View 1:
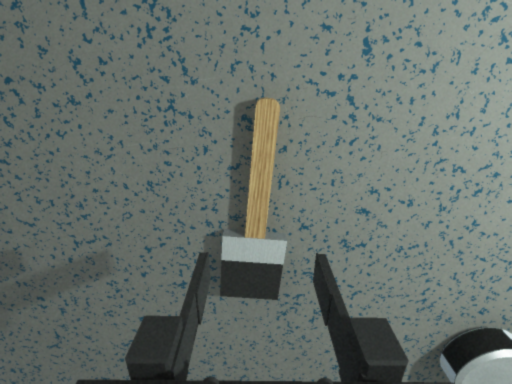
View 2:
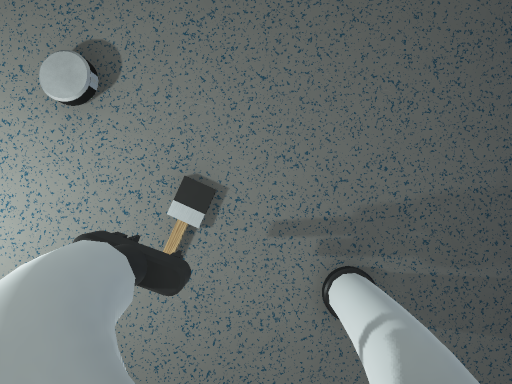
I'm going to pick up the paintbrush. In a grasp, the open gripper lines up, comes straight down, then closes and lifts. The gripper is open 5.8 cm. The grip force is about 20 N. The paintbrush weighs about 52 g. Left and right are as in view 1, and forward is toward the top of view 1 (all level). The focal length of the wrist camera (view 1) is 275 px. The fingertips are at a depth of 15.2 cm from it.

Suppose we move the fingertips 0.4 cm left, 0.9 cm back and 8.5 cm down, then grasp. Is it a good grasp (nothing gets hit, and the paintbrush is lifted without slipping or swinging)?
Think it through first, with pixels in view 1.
Open fingertips: (221, 210) and (289, 211)
Their height above the table: 1.5 cm
Way in: clear.
Between the pads: nothing. They close 0.3 cm short of it.
Answer: No

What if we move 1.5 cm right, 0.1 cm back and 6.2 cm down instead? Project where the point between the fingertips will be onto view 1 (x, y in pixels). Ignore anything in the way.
(279, 215)

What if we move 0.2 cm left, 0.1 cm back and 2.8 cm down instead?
(258, 240)
